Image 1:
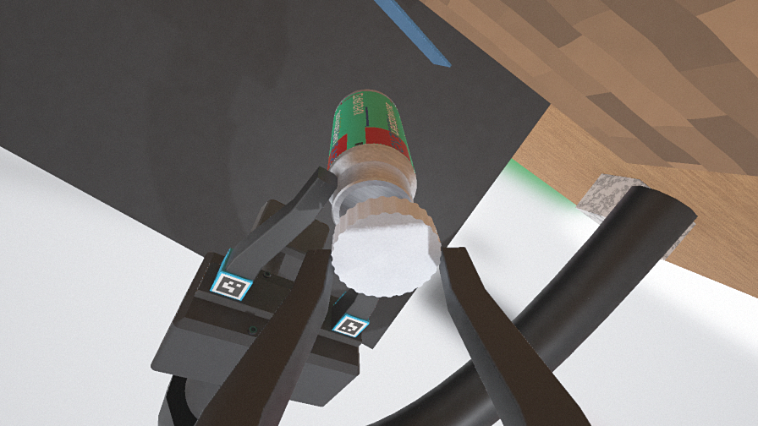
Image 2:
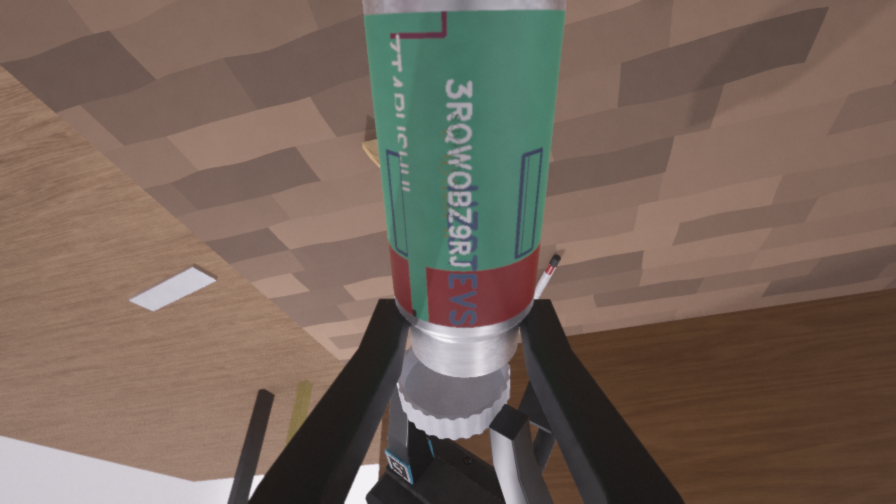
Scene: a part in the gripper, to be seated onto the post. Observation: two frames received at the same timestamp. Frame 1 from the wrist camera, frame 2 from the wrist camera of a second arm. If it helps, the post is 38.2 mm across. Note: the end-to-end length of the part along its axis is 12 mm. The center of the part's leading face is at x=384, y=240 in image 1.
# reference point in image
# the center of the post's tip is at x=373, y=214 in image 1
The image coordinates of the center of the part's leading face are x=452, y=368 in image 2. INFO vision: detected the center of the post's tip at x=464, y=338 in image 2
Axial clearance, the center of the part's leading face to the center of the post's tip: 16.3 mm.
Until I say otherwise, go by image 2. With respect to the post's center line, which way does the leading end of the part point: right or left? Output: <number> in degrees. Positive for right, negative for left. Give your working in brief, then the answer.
Leading end at x=452, y=368
10 mm back along its center line: x=454, y=385
If it were straight, that would be at x=453, y=386
The difference has a component of 1.1 px right
At about 2.51 px/mm, that's 1.1 / 2.51 = 0.4 mm
Its tail end leans asin(0.4 / 10) = 2° that way, so its leading end points left
=> -2
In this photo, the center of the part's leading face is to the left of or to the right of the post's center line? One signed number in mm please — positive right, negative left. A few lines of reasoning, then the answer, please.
Leading end at x=452, y=368, post at x=464, y=338
Gap along the axis ≈ 16.3 mm
Pushed straight on, it lands at x=452, y=336
Its miss has a component of 11.8 px left
Scale that way ≈ 2.76 px/mm
Offset = 11.8 / 2.76 = 4.3 mm
=> -4.3
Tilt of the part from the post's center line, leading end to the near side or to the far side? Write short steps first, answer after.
Leading end at x=452, y=368
10 mm back along its center line: x=454, y=385
If it were straight, that would be at x=453, y=386
The difference has a component of 1.4 px to the far side
At about 1.99 px/mm, that's 1.4 / 1.99 = 0.7 mm
Its tail end leans asin(0.7 / 10) = 4° that way, so its leading end points to the near side
=> Near side
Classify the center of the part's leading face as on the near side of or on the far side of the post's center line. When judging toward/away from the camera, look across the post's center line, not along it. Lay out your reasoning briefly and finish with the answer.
Image 2: leading end at x=452, y=368, post at x=464, y=338
Image 1: leading end at x=384, y=240, post at x=373, y=214
Let g be the gap along the axis, d the offset away from image 2's camera, and s the offset to the right in image 2
s ≈ -4.3 mm
In image 2 it looks 11.5 mm out along the axis: 0.74 g - 0.67 d - 0.01 s = 11.5
In image 1 it looks 4.0 mm across the axis (right is positive): 0.62 d - 0.79 s = 4.0
Solving: g = 16.4 mm, d = 1.0 mm
=> Far side
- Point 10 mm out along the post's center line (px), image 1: x=374, y=228
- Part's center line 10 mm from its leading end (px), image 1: x=386, y=255
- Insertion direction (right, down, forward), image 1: [-0.06, -0.61, 0.79]
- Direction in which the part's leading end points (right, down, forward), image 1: [-0.06, -0.55, 0.84]
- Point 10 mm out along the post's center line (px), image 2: x=464, y=358
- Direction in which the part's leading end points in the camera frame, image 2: [-0.07, -0.83, -0.55]
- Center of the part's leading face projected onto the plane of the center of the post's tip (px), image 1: x=382, y=216
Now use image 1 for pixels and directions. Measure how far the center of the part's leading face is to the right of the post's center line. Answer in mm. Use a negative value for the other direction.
4.0
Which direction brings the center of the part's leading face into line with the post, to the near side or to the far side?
Near side
